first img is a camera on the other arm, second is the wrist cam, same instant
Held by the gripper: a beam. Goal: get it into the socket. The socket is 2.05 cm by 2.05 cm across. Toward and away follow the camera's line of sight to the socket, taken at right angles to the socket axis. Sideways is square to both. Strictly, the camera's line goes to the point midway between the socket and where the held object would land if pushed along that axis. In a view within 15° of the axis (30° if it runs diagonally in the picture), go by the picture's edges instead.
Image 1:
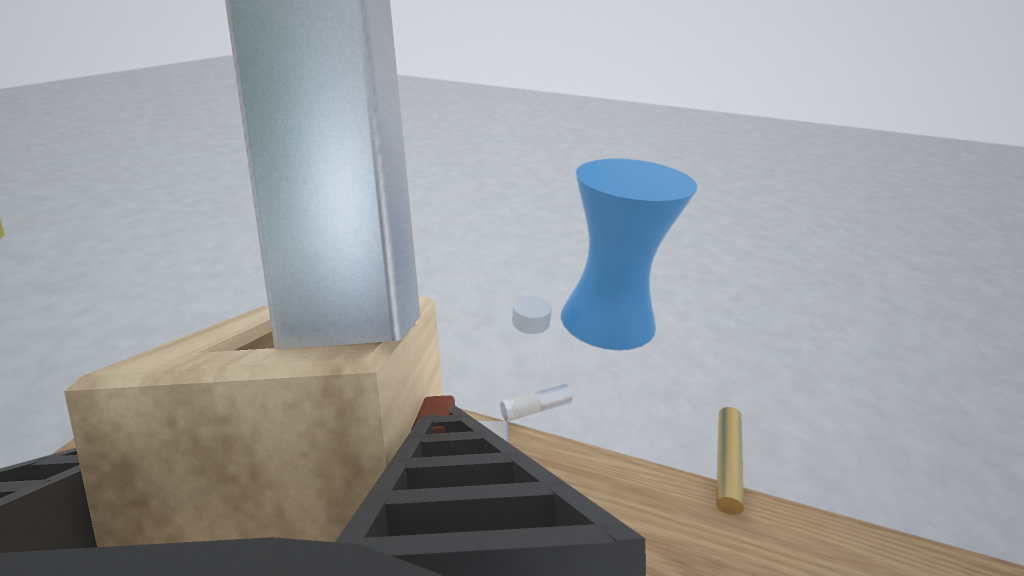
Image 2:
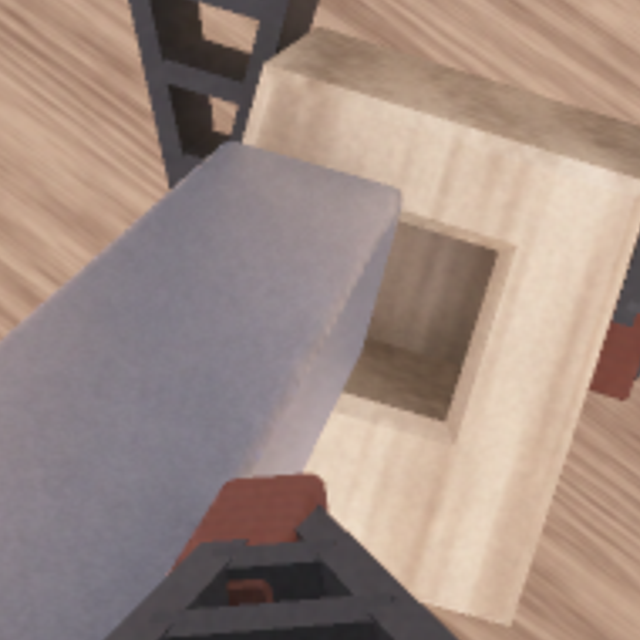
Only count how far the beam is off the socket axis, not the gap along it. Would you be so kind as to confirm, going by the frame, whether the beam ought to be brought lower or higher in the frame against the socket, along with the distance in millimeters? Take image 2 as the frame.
Lower, 7.2 mm
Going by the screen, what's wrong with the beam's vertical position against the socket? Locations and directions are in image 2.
It's high
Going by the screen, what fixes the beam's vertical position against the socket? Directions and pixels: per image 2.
Bring it lower
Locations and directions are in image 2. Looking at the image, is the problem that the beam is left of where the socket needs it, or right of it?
It's left of it.
